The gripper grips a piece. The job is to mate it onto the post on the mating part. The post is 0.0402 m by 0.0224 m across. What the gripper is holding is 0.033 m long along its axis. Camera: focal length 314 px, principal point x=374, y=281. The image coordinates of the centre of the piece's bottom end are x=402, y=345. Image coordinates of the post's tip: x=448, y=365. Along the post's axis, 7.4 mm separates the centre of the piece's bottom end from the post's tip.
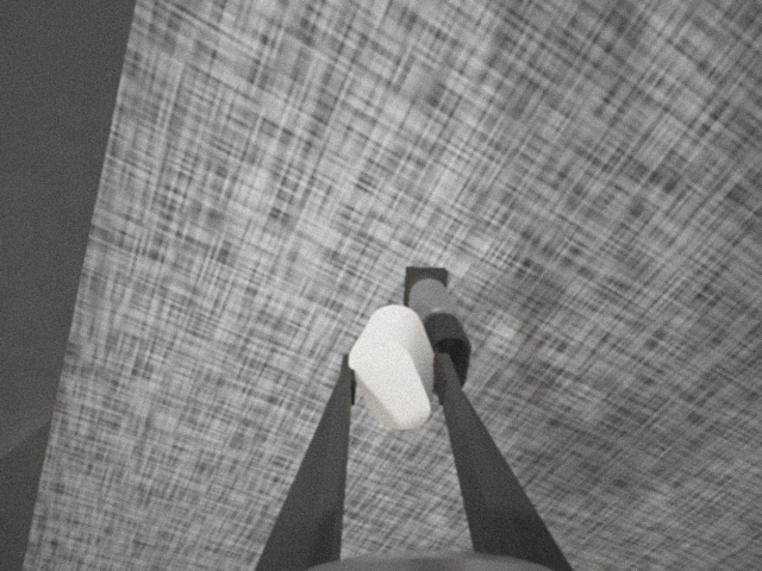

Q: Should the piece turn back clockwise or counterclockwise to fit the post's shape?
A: clockwise

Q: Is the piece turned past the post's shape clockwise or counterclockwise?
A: counterclockwise

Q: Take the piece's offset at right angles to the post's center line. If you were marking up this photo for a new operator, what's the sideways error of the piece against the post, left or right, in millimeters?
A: Left, 20.4 mm

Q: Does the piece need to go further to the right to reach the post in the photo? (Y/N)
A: Y

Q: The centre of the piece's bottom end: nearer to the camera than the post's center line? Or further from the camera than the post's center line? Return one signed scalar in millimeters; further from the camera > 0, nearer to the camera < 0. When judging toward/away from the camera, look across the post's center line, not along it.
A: -24.4

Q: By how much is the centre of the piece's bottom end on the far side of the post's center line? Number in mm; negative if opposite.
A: -24.4

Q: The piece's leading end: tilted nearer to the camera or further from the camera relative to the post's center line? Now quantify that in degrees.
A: 5 deg further

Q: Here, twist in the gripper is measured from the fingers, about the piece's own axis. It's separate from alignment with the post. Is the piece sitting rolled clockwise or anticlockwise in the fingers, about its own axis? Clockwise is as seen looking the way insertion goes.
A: Anticlockwise

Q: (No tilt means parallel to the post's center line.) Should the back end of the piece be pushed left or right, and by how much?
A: Right, 14°

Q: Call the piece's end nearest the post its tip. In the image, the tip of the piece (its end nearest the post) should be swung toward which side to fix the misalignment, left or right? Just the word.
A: left
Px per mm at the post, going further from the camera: 1.5
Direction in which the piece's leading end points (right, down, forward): [0.25, -0.33, 0.91]
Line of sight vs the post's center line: 38 deg
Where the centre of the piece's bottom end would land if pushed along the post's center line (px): x=401, y=337
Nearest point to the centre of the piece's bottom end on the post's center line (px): x=451, y=373
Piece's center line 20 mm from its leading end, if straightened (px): x=406, y=369
